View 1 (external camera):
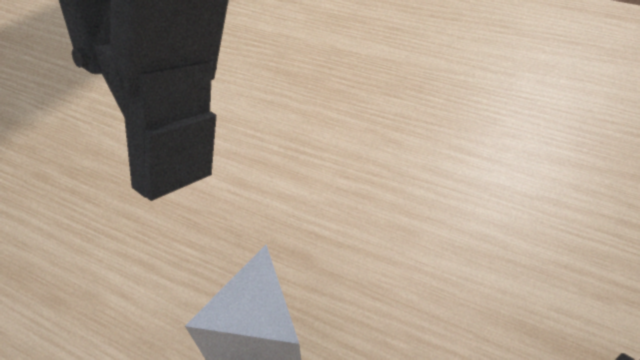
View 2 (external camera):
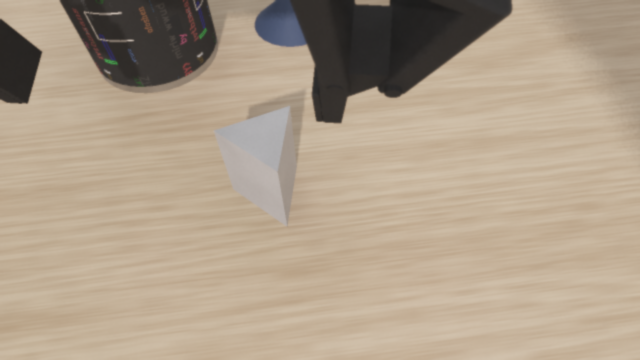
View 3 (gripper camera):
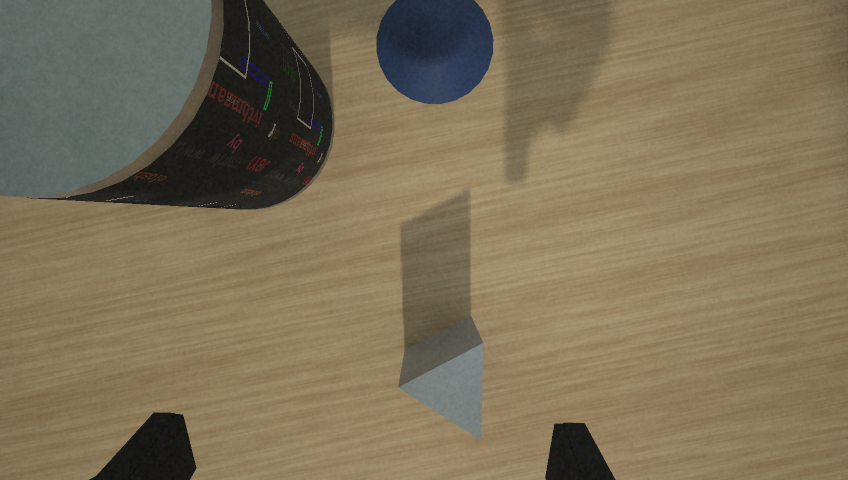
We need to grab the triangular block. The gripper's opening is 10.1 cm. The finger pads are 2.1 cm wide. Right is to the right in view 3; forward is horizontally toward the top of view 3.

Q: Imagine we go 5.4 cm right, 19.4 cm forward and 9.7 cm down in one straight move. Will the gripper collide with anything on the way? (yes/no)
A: yes
